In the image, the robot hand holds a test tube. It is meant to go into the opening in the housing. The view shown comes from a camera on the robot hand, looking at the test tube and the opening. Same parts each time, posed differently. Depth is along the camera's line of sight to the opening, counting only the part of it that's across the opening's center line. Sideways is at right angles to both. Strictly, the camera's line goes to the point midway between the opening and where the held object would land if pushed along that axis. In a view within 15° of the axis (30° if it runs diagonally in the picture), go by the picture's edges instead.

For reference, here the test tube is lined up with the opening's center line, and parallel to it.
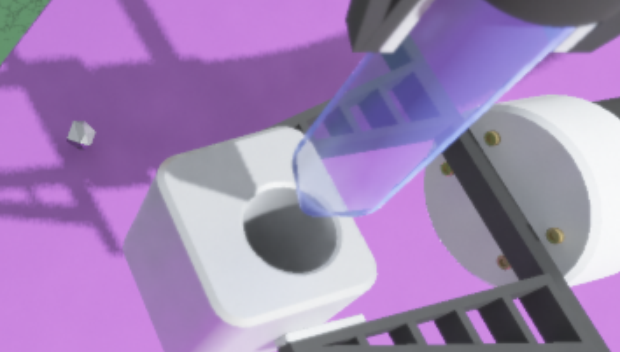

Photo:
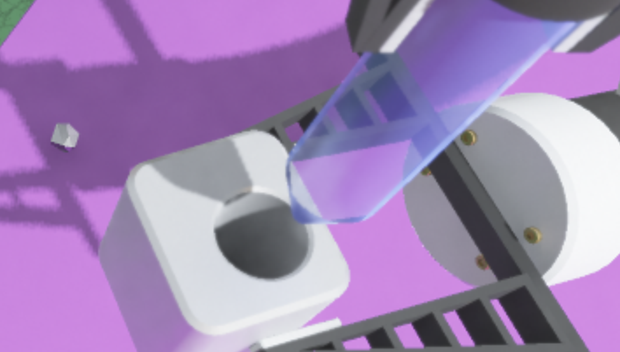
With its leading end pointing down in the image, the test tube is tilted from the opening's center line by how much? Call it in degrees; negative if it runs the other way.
2
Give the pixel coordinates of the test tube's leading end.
(303, 214)
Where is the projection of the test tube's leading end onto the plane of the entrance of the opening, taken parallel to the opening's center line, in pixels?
(286, 232)

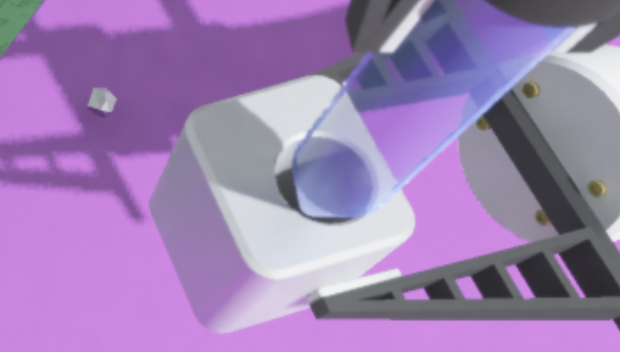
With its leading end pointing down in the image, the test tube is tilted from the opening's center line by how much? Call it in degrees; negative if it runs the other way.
1
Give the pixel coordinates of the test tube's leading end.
(310, 205)
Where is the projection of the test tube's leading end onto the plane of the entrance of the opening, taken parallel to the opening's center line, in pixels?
(307, 209)

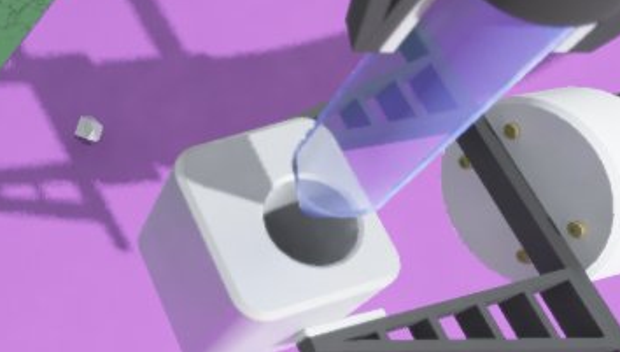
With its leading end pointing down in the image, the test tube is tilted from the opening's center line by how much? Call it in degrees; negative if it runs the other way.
0
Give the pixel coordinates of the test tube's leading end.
(310, 205)
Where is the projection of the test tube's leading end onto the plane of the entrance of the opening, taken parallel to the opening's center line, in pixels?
(297, 220)

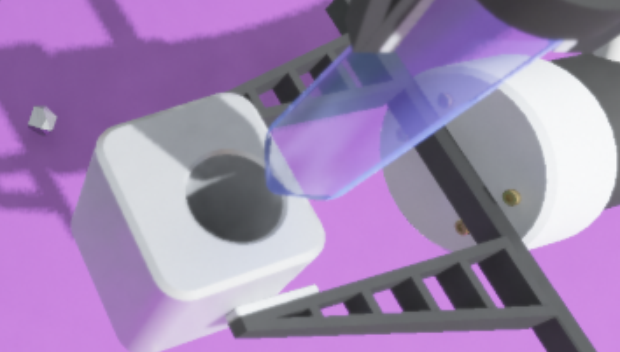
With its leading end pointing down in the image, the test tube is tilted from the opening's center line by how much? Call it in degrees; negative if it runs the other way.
-4
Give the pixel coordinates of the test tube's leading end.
(277, 183)
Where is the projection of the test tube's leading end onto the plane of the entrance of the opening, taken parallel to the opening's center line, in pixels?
(274, 187)

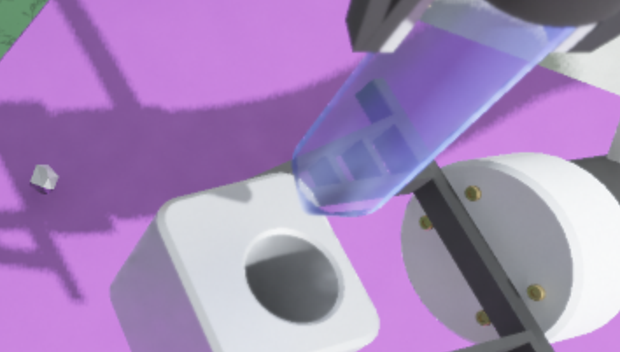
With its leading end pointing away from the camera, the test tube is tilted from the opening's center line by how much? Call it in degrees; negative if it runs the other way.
5
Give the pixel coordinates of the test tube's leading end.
(310, 205)
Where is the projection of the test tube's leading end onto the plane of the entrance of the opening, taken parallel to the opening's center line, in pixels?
(285, 231)

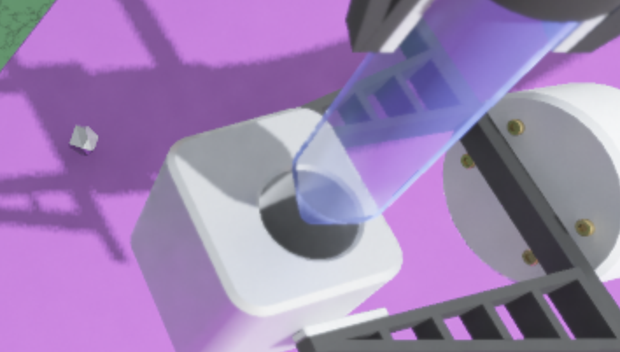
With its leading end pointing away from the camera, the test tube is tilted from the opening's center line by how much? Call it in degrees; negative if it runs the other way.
0
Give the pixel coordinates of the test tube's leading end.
(311, 213)
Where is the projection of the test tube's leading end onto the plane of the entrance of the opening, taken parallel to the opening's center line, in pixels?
(311, 213)

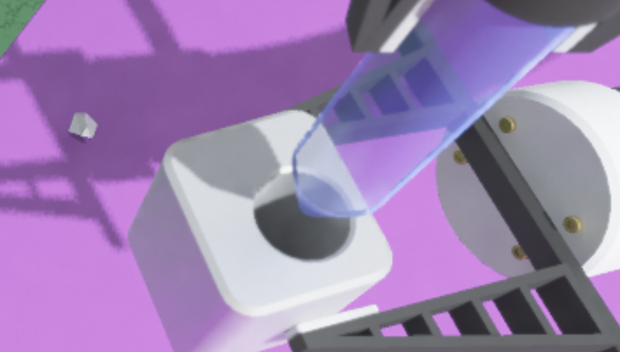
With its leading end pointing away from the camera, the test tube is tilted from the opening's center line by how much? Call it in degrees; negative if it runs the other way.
0
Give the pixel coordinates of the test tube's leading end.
(310, 205)
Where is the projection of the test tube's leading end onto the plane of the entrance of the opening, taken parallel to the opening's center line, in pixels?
(302, 213)
